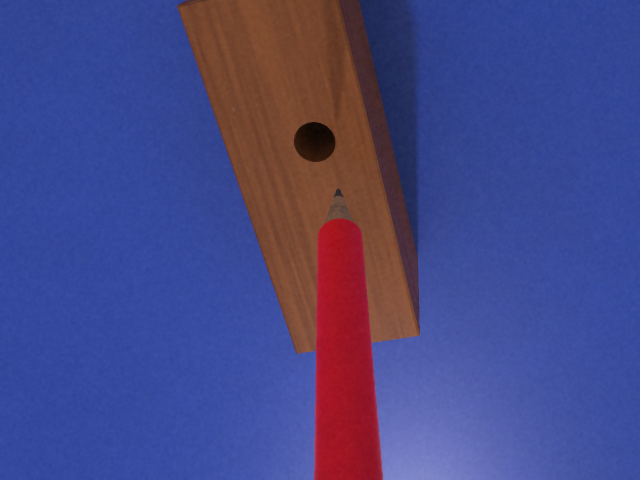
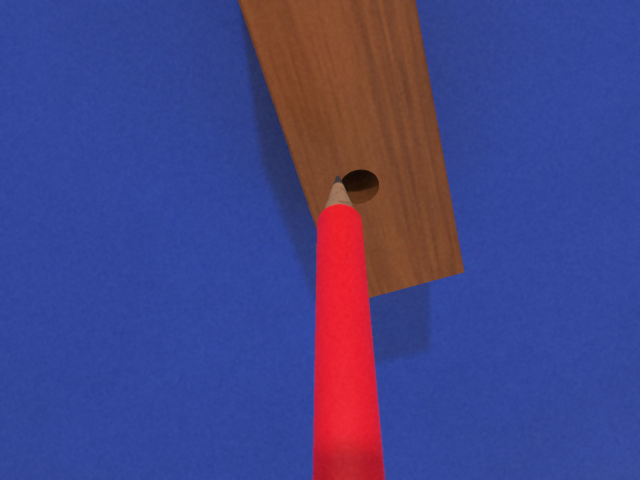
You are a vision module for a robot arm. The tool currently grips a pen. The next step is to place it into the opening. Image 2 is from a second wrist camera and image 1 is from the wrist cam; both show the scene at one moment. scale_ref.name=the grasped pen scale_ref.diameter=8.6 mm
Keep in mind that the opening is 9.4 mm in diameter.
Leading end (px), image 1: [338, 190]
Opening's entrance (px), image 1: [314, 142]
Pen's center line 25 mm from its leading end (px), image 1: [340, 254]
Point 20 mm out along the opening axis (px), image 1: [302, 177]
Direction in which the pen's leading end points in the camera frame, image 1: [0.01, -0.54, 0.84]
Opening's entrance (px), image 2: [359, 186]
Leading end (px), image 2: [337, 177]
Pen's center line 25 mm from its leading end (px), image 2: [340, 240]
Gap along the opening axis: 0.008 m
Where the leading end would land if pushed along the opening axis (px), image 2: [333, 158]
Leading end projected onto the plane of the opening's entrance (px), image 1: [341, 176]
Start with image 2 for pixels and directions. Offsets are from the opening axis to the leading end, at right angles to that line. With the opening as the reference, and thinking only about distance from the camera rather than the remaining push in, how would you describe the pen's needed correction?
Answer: Further from the camera
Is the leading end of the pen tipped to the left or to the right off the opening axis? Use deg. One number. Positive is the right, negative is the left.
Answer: 5
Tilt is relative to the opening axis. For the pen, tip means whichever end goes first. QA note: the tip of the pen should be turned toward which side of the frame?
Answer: Left
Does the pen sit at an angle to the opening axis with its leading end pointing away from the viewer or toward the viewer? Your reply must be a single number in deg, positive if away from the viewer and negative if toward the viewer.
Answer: 6
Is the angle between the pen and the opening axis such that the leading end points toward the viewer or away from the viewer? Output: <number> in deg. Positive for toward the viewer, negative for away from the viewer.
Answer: -6
